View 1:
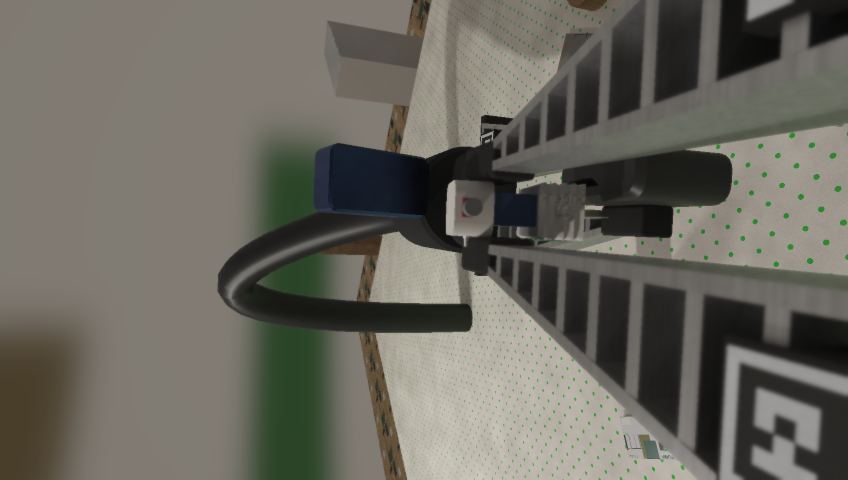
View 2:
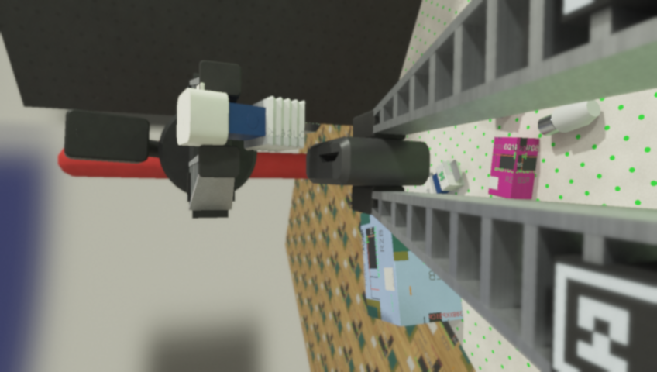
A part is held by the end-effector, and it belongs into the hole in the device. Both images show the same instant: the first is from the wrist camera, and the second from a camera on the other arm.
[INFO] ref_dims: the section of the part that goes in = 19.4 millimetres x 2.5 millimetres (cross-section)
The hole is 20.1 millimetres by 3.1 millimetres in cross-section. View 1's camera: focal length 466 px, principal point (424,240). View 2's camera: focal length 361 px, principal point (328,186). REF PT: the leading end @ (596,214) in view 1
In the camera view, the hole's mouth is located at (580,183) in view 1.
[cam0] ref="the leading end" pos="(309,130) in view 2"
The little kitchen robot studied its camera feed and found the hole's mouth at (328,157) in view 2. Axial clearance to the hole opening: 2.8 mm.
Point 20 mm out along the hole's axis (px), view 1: (528,179)
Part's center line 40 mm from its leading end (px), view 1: (471,209)
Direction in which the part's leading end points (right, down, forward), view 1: [1.00, 0.04, 0.07]
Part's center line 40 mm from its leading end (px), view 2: (204,120)
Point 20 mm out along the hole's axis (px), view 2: (273,155)
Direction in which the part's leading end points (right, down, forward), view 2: [0.85, 0.00, 0.53]
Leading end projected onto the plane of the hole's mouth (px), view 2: (316,130)
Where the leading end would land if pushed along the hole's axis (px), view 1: (604,215)

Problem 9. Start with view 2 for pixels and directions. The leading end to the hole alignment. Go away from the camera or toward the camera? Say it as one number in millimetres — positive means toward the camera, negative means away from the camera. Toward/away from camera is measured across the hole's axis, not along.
15

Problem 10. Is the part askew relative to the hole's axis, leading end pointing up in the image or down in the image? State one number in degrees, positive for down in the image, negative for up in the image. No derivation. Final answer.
1

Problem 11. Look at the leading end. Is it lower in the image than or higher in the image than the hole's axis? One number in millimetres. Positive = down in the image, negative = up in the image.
-10

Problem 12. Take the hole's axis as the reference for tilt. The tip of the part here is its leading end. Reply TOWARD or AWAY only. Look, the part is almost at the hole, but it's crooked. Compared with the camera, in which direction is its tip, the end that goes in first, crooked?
AWAY

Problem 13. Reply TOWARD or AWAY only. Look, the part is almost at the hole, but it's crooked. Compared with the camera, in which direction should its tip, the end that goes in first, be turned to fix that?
TOWARD

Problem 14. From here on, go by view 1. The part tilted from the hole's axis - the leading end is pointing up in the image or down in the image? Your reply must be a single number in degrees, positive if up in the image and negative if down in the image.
1
